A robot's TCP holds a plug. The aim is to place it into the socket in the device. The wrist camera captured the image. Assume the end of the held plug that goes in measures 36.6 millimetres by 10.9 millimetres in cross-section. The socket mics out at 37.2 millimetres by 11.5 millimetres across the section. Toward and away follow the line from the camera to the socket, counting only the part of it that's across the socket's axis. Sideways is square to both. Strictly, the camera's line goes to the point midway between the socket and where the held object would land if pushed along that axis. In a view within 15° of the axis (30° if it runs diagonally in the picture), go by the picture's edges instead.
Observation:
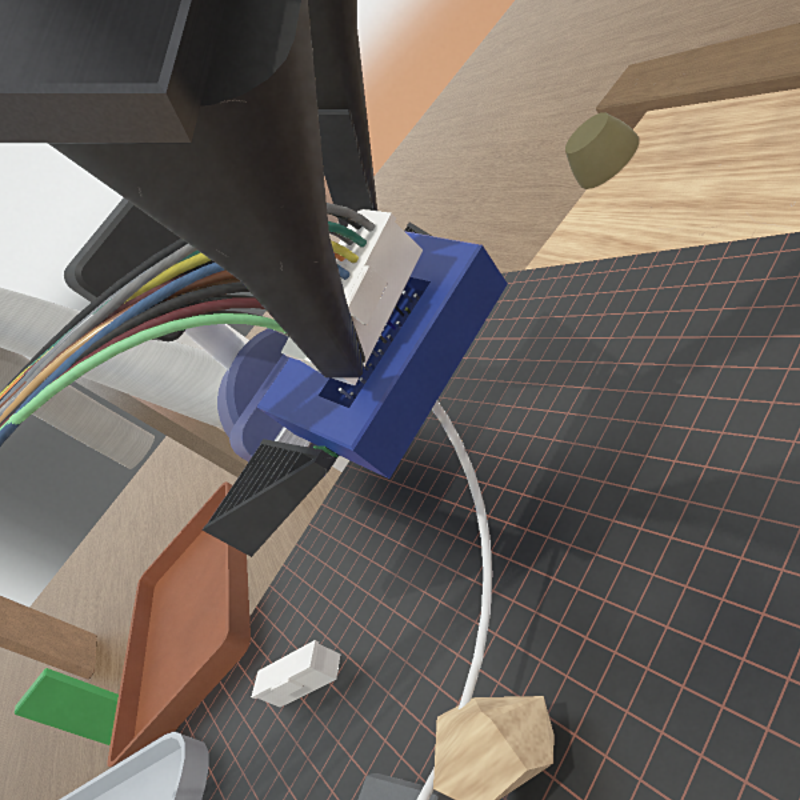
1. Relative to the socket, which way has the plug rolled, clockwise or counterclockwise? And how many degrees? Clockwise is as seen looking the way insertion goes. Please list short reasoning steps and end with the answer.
Across its leading end, its midline runs from [340, 381] to [407, 248]
Matched to the socket, that would run from [338, 380] to [408, 248]
So it's rolled about 2° counterclockwise
So: counterclockwise, 2°
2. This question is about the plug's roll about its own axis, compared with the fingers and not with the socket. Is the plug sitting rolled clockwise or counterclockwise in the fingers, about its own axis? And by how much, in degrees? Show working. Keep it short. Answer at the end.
Across its leading end, its midline runs from [340, 381] to [407, 248]
Square in the fingers, that would run from [368, 381] to [379, 251]
So it's rolled about 27° clockwise
So: clockwise, 27°
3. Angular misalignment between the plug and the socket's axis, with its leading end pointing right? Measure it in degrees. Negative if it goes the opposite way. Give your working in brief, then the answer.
Leading end at [374, 313]
10 mm back along its center line: [347, 291]
If it were straight, that would be at [350, 287]
The difference has a component of 4.9 px left
At about 4.38 px/mm, that's 4.9 / 4.38 = 1.1 mm
Its tail end leans asin(1.1 / 10) = 6° that way, so its leading end points right
So: 6
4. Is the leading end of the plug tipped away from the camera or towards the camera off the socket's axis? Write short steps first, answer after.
If it were straight, the plug would be seen about 51° from end-on
It's seen about 49° from end-on
Its tail end leans 51 - 49 = 2° towards the camera, so its leading end points away from the camera
So: away
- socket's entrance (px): [374, 338]
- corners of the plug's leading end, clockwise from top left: [391, 245], [423, 250], [355, 386], [325, 376]
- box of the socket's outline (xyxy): [317, 274, 430, 408]
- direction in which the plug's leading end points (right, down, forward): [0.46, 0.37, 0.80]
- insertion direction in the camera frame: [0.41, 0.48, 0.78]
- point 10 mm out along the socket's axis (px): [351, 313]
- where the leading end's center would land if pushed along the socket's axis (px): [383, 323]
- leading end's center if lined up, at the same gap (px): [365, 328]
